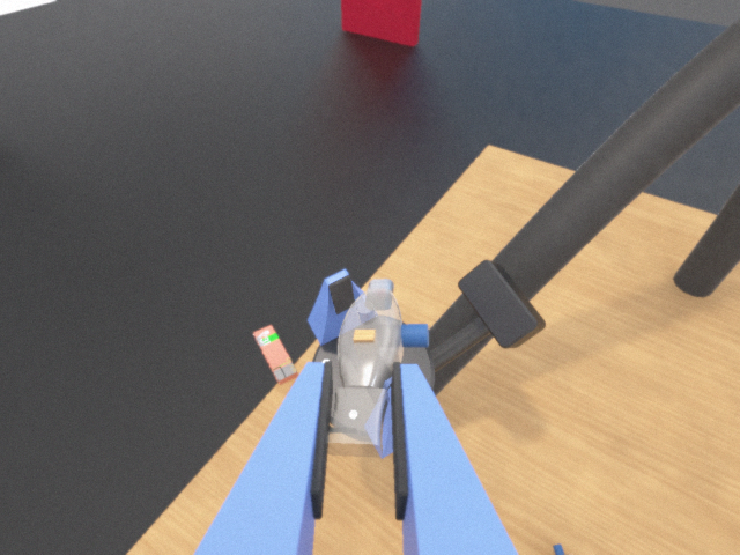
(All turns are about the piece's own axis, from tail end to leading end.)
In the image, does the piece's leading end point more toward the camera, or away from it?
away
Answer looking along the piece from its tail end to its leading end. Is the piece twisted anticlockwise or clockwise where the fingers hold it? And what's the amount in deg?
anticlockwise, 11 degrees
